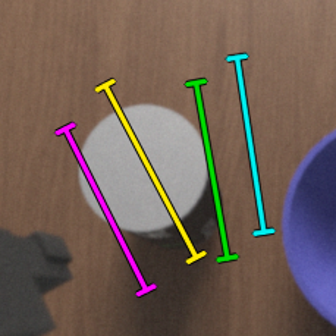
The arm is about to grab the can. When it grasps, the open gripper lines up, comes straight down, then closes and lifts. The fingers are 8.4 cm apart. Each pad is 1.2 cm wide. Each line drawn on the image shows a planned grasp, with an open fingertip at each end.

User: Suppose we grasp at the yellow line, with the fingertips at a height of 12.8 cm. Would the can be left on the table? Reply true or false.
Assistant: false
